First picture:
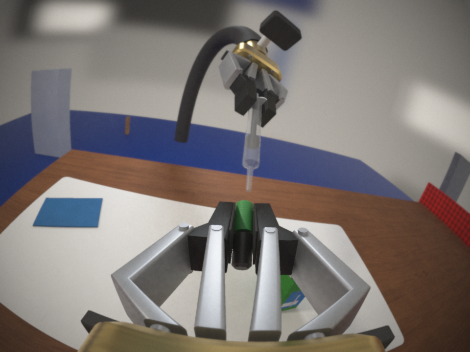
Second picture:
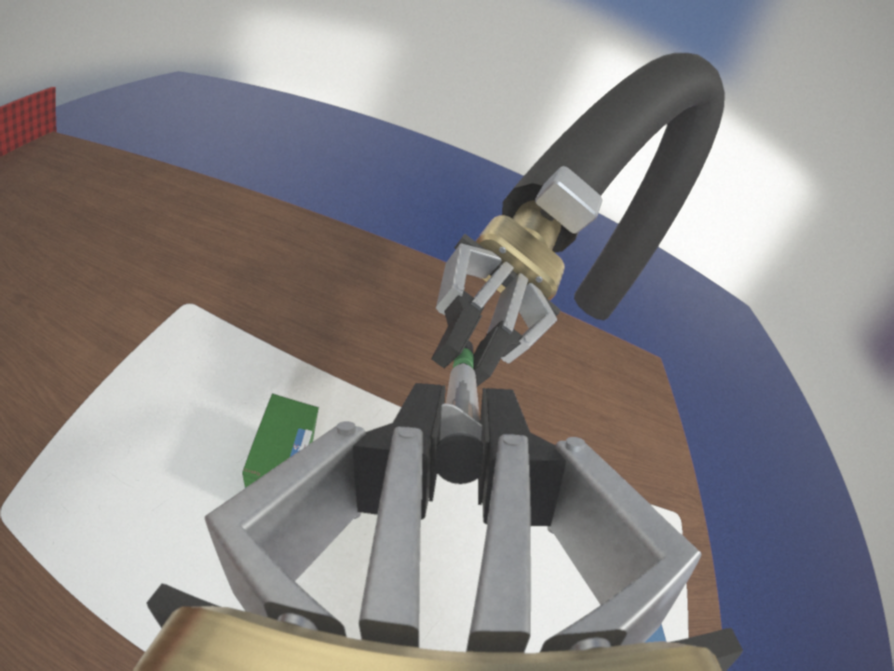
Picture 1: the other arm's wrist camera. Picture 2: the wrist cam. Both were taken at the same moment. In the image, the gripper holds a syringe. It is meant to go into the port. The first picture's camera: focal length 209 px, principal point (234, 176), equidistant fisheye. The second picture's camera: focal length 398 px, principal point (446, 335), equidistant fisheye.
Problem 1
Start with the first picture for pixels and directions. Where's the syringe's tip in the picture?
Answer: (248, 190)
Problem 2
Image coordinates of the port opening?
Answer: (244, 204)
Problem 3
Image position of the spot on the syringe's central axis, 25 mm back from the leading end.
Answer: (251, 161)
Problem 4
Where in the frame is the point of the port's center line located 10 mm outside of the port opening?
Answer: (245, 192)
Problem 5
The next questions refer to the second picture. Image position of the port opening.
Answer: (463, 368)
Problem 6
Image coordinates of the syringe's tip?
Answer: (463, 366)
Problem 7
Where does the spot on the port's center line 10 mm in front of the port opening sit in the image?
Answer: (462, 374)
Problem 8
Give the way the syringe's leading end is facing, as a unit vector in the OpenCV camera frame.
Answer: [0.05, -0.14, 0.99]
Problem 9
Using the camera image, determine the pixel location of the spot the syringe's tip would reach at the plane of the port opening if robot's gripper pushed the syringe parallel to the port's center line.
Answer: (463, 361)
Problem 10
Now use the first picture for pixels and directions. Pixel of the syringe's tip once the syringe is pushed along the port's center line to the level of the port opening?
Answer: (248, 202)
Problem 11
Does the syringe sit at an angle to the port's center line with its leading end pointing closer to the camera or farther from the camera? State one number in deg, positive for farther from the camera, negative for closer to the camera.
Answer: 6
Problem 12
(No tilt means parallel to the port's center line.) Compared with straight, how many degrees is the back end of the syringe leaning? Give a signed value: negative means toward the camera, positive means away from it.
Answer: -6°
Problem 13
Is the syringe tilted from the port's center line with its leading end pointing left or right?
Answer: left
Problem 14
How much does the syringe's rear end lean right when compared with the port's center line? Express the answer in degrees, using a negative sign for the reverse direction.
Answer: 3
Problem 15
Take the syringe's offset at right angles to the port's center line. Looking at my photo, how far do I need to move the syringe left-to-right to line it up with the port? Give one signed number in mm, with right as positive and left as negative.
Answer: -2.2 mm
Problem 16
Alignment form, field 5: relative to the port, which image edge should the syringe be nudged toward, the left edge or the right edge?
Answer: Left edge
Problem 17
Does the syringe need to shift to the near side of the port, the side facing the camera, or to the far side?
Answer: far
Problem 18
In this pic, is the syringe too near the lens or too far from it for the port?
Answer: Too near
